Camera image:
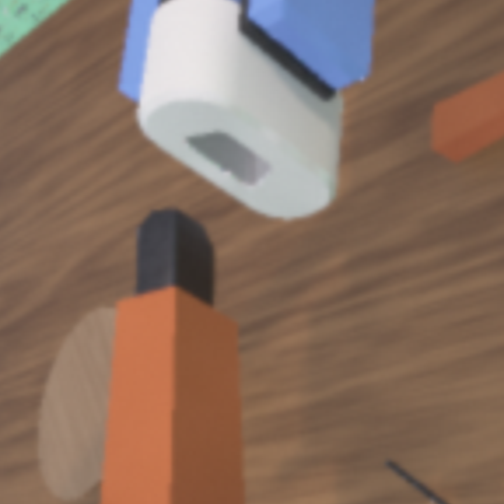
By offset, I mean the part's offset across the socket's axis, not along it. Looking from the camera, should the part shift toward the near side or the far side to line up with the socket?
Far side
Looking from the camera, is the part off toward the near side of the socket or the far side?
Near side
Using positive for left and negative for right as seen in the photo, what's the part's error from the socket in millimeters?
+5.5 mm
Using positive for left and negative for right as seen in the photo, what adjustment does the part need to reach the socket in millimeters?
-5.5 mm
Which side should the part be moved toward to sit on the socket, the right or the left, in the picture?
right
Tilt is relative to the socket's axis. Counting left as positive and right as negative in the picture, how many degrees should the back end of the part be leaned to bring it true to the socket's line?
5°
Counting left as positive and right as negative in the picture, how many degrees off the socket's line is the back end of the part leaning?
-5°
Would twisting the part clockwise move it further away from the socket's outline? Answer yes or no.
Yes
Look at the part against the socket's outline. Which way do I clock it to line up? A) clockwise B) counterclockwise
B
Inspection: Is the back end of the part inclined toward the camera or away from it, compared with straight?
The back end is inclined 4° away from the camera.
